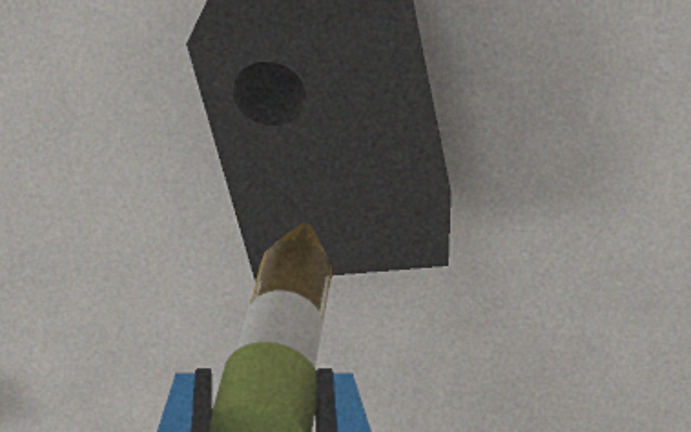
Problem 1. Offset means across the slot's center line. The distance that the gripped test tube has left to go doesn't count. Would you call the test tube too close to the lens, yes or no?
No

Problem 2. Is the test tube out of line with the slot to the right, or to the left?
right

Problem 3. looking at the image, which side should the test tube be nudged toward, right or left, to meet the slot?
left

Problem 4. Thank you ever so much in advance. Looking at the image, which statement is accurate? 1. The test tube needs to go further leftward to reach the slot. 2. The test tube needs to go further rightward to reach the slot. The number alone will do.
1
